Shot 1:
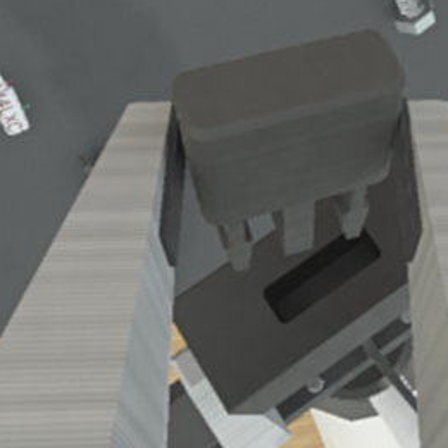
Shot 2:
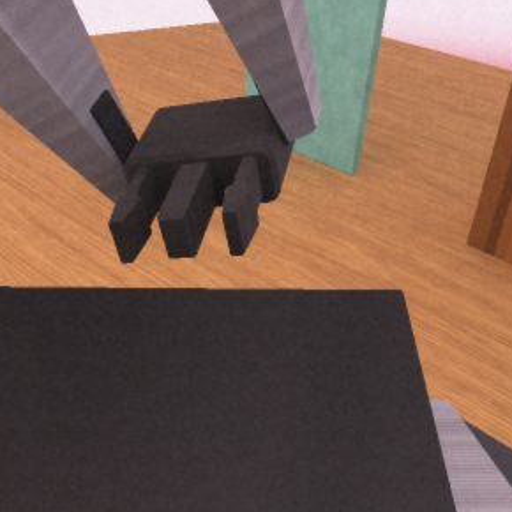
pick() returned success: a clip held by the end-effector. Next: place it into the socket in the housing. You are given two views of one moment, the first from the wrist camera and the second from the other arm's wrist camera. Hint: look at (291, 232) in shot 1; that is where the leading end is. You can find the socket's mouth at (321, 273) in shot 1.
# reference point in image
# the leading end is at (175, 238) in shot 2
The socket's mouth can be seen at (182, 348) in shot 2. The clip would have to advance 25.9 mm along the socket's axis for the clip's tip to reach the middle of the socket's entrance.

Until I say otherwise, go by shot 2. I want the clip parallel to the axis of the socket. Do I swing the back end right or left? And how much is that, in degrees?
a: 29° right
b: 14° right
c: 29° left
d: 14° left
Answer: d

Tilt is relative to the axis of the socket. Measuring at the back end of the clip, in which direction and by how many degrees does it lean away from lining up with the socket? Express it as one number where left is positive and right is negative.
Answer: -14°

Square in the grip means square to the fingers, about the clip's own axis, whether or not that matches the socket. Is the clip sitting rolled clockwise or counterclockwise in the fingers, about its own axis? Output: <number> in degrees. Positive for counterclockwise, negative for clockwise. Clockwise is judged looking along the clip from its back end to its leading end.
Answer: 17

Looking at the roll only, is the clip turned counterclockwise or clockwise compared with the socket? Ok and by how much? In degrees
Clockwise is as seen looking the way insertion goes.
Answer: 15° clockwise

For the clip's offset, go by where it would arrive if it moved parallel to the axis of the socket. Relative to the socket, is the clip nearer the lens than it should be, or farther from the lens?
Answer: Farther

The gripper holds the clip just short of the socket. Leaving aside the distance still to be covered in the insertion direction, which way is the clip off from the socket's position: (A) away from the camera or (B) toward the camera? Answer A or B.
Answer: A

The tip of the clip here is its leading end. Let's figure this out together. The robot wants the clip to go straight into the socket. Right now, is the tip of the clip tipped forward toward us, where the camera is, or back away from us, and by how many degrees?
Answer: Forward toward us, 7 degrees.

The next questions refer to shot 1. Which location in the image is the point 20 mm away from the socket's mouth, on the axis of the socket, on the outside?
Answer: (310, 251)

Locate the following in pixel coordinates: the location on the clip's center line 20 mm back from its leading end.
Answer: (291, 168)

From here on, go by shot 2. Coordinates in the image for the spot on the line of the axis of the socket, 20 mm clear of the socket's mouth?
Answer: (181, 249)

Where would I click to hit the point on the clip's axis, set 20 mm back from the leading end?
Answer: (202, 177)

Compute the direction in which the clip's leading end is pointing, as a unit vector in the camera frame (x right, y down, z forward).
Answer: [-0.20, 0.73, -0.66]

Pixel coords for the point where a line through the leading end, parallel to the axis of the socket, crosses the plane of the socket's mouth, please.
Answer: (176, 362)

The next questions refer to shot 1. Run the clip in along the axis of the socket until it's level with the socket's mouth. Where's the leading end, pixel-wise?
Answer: (309, 263)

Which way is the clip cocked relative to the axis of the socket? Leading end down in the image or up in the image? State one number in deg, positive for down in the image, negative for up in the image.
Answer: 14

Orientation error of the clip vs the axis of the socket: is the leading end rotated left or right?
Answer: left
